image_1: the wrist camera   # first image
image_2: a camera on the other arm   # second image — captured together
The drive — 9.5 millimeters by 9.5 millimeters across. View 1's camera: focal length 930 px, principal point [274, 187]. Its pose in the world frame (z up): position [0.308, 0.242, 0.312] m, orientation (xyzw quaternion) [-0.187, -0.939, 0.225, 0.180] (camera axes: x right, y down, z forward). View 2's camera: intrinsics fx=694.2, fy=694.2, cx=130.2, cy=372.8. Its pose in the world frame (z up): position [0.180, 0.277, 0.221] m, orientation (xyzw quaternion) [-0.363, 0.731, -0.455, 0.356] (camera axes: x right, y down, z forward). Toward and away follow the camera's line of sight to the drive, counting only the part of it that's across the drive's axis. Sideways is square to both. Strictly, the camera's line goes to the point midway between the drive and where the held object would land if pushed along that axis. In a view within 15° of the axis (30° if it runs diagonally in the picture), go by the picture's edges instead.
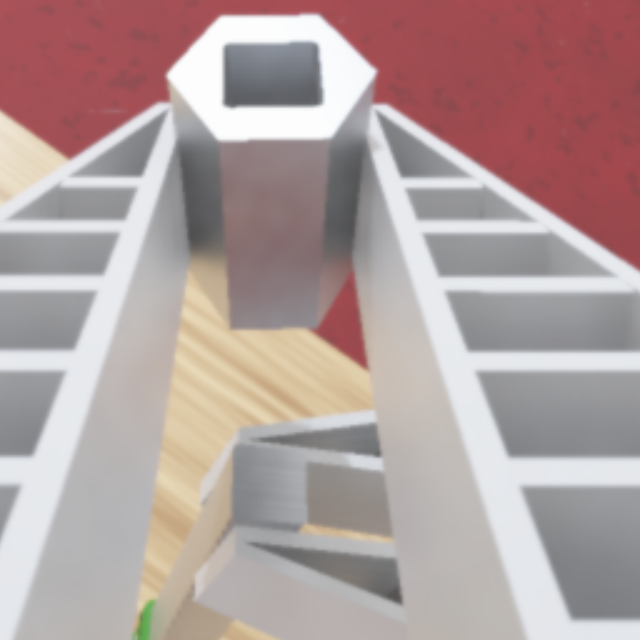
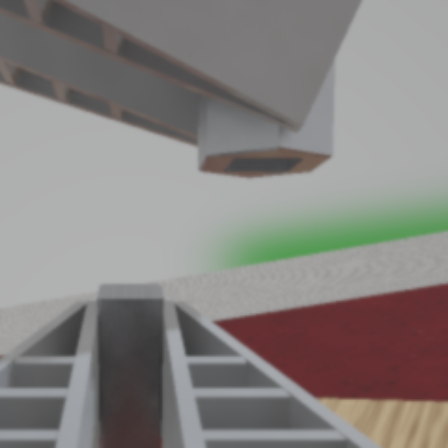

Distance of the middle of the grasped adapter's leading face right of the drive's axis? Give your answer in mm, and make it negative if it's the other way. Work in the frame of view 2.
18.7
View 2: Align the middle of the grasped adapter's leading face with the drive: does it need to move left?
yes
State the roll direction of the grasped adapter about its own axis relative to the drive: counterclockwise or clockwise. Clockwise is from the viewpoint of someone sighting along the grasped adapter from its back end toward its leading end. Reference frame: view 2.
counterclockwise
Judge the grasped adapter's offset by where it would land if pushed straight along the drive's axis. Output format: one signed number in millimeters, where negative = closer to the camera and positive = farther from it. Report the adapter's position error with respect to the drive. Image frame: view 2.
6.1
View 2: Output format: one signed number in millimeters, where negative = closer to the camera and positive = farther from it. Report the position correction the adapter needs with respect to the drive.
-6.1
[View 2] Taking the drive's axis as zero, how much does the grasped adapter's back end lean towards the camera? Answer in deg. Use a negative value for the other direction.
-14
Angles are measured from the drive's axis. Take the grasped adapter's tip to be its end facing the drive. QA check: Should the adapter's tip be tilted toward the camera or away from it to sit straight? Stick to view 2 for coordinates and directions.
The tip should be tilted 14° away from the camera.
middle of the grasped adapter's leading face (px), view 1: [271, 270]
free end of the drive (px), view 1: [269, 483]
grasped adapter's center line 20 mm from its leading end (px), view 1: [271, 158]
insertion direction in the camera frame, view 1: [-0.25, 0.64, 0.72]
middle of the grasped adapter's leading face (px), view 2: [262, 165]
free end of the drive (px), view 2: [130, 290]
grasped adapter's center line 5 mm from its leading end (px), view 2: [262, 130]
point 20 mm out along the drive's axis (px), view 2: [130, 149]
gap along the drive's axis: 17.6 mm
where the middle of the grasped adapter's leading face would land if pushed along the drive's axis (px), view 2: [254, 284]
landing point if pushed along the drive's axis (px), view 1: [238, 345]
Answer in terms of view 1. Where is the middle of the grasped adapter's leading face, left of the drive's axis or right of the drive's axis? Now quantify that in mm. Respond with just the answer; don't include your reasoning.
11.6 mm left
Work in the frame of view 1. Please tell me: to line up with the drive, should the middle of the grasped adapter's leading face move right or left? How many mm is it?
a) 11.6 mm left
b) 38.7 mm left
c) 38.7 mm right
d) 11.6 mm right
d
